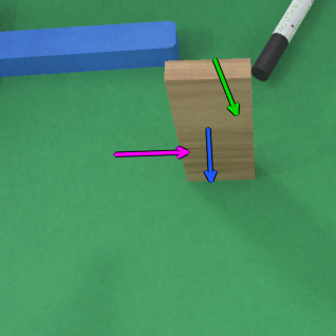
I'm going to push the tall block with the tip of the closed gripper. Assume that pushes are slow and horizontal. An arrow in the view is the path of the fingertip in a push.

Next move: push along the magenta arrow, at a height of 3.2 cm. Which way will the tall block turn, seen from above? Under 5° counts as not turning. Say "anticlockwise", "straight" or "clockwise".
straight
